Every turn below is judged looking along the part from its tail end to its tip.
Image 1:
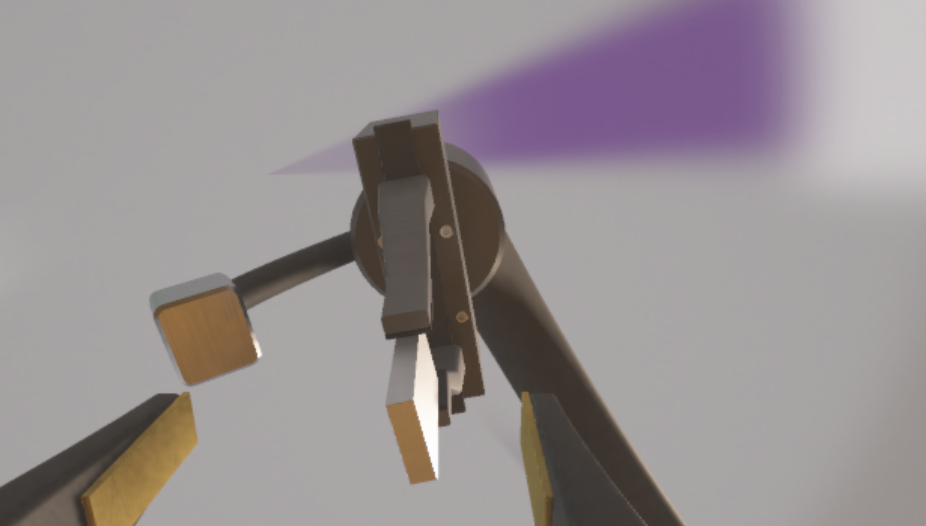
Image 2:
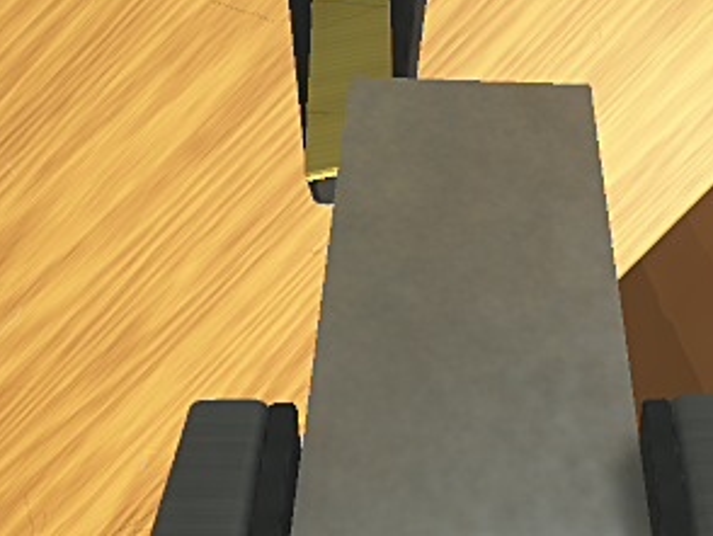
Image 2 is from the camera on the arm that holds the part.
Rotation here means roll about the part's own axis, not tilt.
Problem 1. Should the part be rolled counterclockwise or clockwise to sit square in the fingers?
counterclockwise
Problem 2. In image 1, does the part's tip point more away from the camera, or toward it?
toward
